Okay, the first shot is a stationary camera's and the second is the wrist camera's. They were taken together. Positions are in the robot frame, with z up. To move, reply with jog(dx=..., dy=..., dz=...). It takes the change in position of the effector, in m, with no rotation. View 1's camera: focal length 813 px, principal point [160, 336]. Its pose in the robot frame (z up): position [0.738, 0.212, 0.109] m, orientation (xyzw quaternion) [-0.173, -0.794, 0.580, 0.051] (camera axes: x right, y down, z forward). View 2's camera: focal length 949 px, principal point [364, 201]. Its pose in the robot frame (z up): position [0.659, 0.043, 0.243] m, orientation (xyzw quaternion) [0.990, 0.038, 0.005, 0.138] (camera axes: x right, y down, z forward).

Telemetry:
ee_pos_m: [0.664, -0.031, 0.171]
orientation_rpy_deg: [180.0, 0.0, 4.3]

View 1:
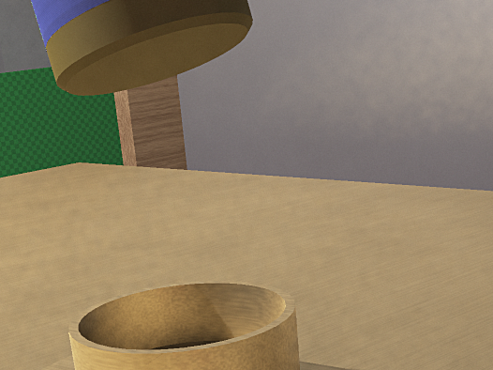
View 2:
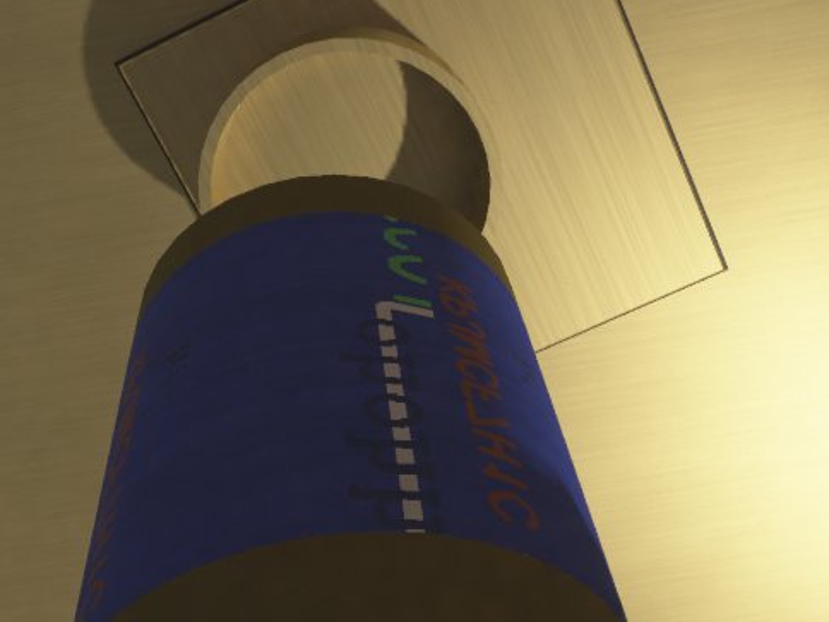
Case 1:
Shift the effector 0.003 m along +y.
jog(dx=0.000, dy=0.003, dz=0.000)
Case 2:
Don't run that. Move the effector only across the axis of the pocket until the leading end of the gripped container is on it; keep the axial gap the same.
jog(dx=0.002, dy=0.002, dz=0.000)
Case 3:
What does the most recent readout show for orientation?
[180.0, 0.0, 4.3]
